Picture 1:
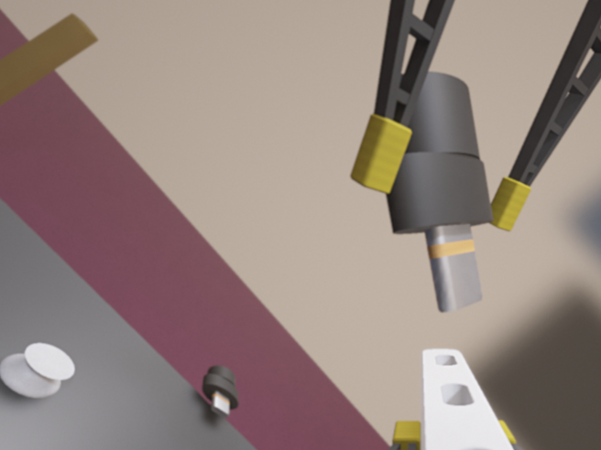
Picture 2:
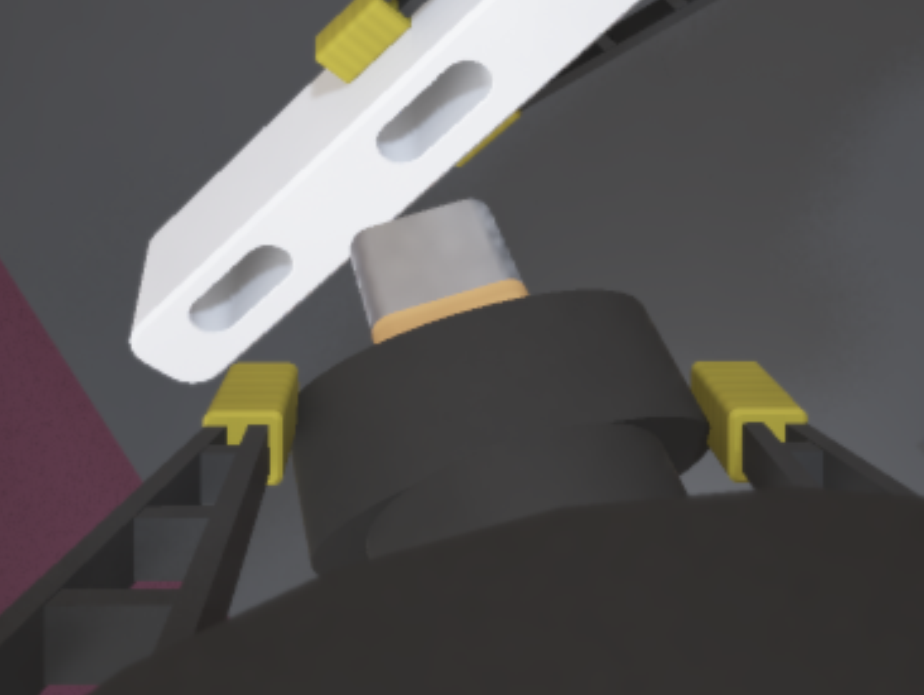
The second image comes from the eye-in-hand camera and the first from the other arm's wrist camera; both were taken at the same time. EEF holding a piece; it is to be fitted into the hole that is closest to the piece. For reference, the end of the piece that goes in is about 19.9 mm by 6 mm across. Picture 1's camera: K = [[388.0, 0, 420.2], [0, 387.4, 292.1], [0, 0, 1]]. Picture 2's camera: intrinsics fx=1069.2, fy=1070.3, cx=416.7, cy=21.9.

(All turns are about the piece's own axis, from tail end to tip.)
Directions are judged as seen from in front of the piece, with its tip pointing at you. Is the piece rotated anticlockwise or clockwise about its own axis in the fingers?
Clockwise
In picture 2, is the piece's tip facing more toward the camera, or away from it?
Away
